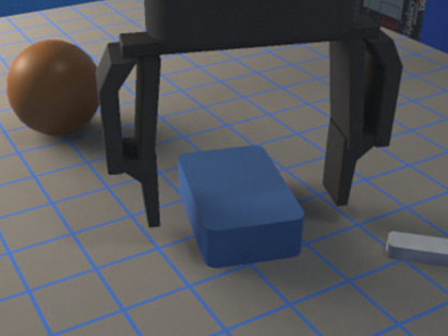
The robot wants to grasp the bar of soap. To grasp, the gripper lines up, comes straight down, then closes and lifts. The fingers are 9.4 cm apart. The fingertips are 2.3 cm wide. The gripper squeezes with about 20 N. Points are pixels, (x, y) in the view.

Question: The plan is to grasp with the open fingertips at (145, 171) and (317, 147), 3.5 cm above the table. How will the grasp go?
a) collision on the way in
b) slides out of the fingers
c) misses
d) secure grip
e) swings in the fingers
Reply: c
